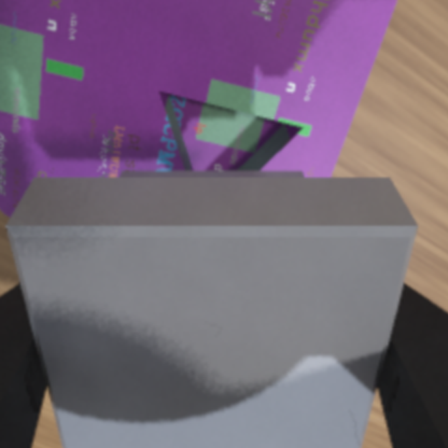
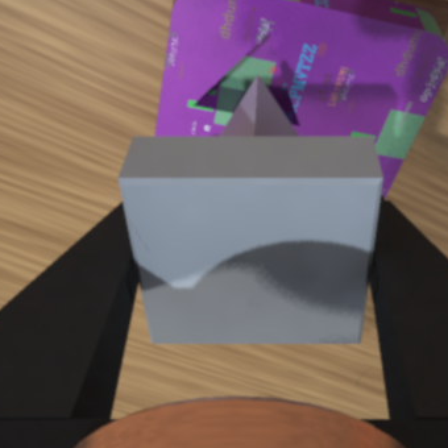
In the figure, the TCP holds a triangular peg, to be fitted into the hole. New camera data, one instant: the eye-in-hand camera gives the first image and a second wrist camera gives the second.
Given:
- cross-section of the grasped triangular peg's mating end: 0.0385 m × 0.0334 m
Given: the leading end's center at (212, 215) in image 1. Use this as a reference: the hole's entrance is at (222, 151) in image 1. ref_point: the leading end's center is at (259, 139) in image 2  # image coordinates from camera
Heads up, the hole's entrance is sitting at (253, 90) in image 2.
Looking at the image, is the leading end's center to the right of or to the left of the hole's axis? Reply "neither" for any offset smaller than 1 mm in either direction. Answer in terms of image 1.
Left
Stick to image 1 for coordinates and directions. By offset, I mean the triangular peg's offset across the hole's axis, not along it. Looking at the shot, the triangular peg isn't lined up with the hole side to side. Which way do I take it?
Right
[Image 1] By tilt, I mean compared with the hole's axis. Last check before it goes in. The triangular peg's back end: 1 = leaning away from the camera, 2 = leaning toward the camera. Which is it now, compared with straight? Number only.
1
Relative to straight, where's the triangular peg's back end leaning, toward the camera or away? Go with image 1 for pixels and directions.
It's leaning away from the camera.
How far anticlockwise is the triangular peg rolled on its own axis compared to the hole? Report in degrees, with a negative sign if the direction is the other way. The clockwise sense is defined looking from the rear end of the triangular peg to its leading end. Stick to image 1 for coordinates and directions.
13.6
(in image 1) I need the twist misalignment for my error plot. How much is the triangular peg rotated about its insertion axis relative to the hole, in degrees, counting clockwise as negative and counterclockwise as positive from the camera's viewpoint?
13.6°
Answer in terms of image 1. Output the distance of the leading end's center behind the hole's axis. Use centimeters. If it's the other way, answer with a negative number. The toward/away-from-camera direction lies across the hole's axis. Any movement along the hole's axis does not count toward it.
0.37
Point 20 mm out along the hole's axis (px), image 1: (223, 178)
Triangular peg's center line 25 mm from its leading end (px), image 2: (257, 193)
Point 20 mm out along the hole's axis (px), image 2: (252, 124)
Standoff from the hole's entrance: 3.29 cm
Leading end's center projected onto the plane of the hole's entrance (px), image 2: (261, 80)
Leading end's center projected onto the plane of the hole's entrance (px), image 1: (212, 164)
